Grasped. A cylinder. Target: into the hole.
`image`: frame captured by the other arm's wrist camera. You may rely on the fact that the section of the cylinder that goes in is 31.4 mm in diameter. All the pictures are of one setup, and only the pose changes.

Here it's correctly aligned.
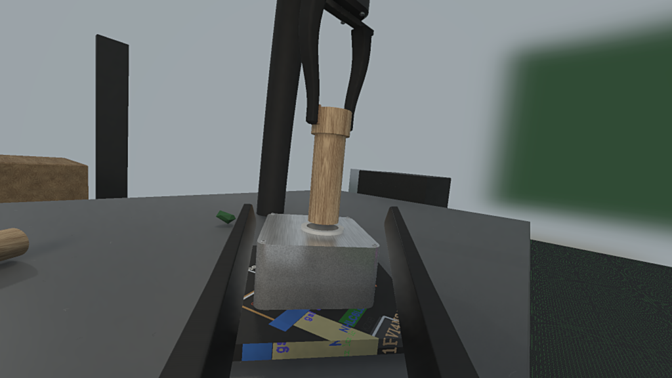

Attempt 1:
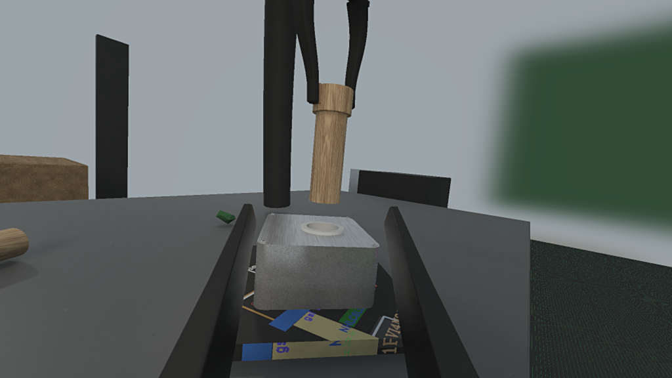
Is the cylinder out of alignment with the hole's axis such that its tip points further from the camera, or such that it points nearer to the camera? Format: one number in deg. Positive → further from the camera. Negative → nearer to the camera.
0
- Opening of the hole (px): (322, 226)

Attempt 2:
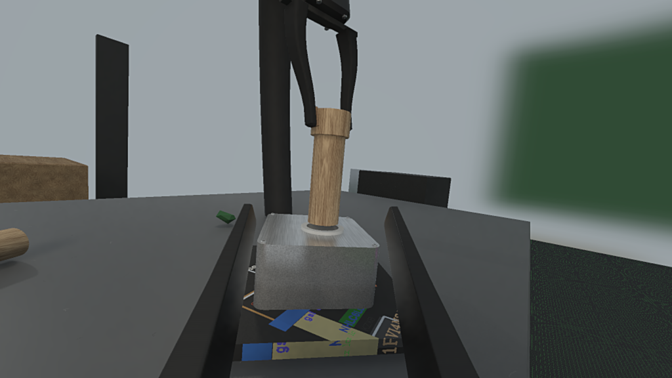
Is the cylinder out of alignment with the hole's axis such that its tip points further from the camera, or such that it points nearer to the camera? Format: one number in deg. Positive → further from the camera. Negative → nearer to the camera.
0
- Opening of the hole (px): (322, 226)

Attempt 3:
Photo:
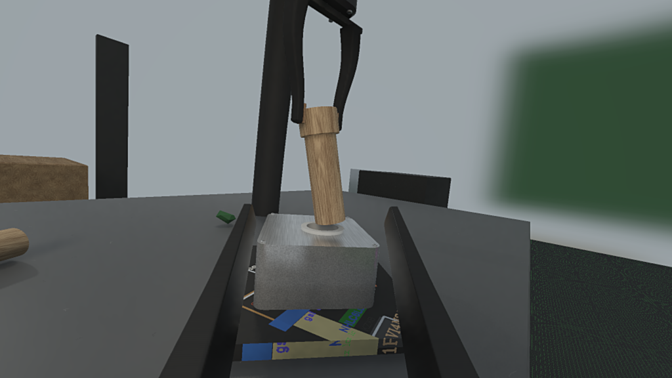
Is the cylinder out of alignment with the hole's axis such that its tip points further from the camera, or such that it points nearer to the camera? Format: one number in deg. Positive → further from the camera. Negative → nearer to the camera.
2
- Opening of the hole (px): (322, 226)

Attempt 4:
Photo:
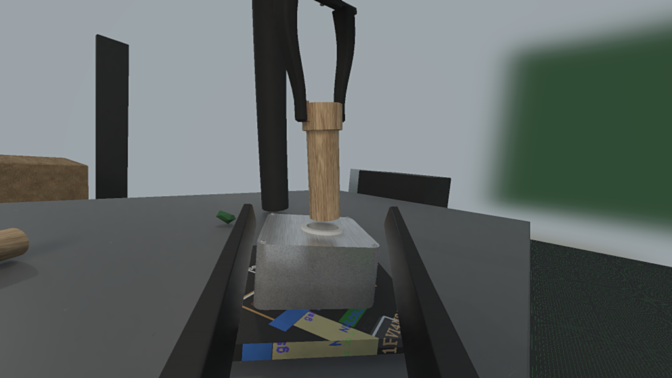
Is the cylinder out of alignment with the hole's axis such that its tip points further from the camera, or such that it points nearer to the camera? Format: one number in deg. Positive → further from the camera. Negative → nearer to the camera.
6
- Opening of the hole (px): (322, 226)

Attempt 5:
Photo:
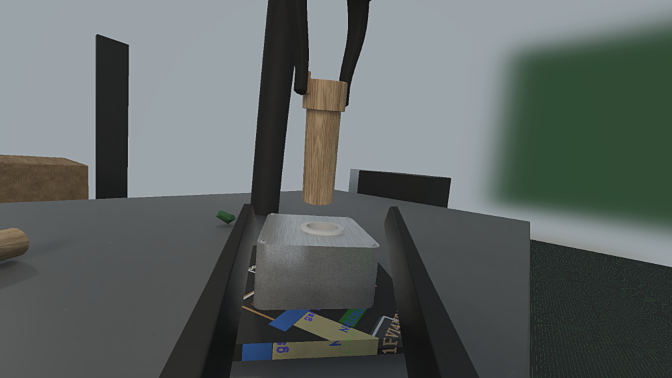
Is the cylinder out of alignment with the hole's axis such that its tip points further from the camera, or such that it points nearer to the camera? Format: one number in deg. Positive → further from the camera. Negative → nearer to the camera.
13
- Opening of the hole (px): (322, 226)

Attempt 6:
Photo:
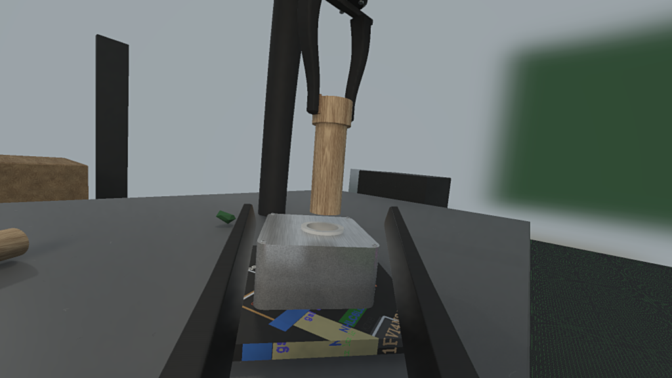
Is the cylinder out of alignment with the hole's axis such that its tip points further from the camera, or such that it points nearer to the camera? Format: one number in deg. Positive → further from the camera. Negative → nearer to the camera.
-1
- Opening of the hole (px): (322, 226)
